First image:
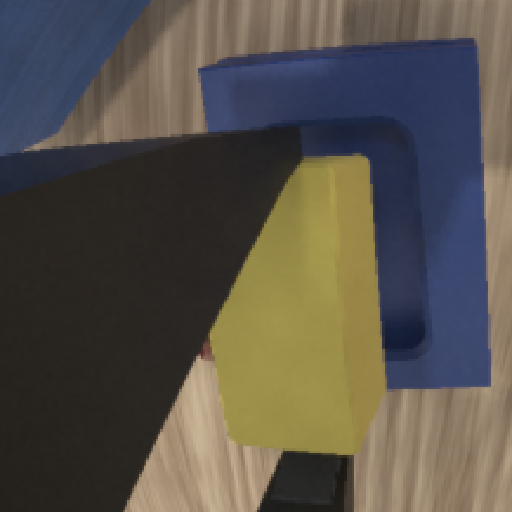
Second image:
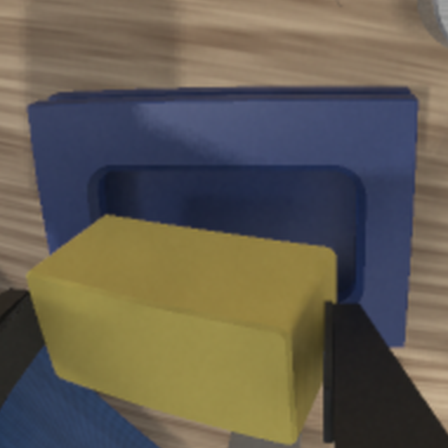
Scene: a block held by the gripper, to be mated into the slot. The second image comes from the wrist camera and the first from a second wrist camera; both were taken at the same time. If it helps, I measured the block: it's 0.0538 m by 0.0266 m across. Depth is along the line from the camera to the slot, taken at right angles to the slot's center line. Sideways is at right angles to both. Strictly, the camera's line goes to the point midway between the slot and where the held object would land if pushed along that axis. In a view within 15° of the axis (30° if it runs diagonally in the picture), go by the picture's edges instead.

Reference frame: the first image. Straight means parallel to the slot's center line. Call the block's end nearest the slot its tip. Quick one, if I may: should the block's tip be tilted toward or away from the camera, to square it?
Toward
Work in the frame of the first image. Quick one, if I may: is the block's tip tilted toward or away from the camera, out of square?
Away
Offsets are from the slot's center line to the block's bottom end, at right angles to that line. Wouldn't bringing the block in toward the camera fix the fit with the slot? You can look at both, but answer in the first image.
Yes
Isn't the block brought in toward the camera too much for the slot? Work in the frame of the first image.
No
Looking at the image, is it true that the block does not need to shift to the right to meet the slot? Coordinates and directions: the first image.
No
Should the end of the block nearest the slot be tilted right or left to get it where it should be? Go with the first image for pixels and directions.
left
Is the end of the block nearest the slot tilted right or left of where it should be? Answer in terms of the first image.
right
